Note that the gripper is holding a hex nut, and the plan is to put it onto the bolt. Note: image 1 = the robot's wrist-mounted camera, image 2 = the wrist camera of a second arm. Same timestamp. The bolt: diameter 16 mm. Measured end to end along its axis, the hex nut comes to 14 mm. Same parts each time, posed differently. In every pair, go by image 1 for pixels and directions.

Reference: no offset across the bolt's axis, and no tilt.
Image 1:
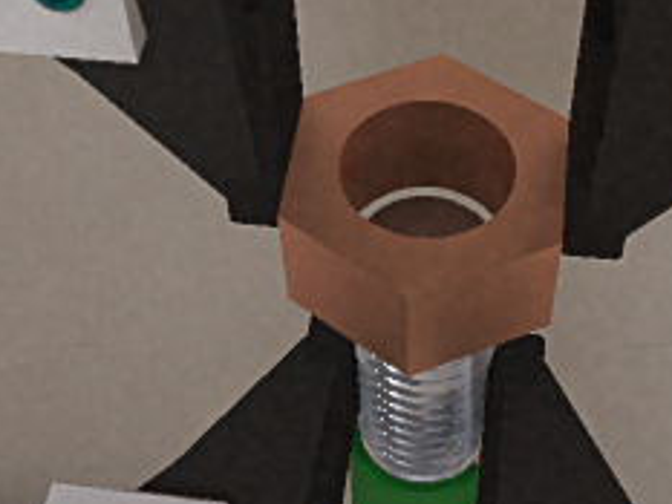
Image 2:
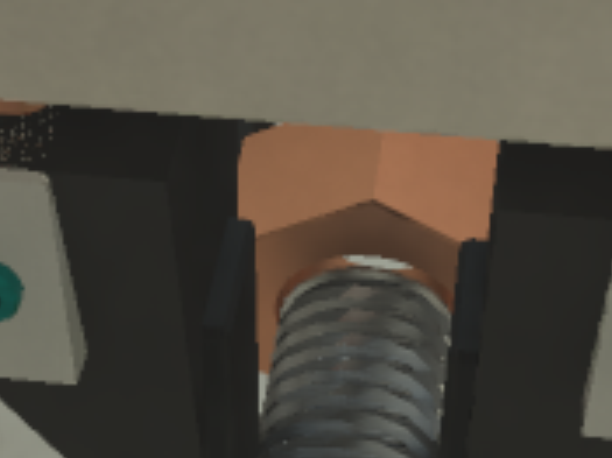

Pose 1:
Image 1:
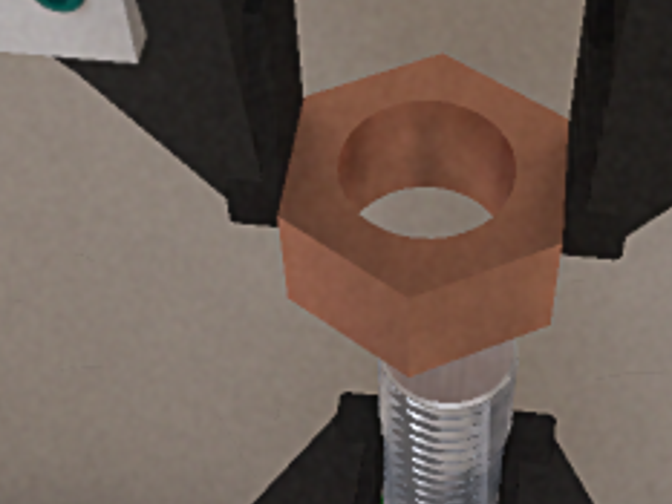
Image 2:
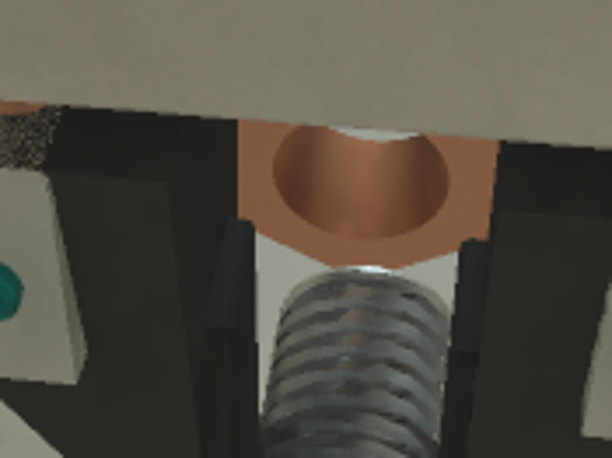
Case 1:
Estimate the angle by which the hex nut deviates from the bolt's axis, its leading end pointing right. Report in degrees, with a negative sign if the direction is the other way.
+0.1

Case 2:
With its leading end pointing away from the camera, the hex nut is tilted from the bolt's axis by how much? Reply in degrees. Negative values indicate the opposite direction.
+0.3

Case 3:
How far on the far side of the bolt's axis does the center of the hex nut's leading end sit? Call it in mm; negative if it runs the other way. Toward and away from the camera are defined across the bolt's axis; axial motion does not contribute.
0
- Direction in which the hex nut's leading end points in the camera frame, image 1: [0.04, 0.65, 0.76]
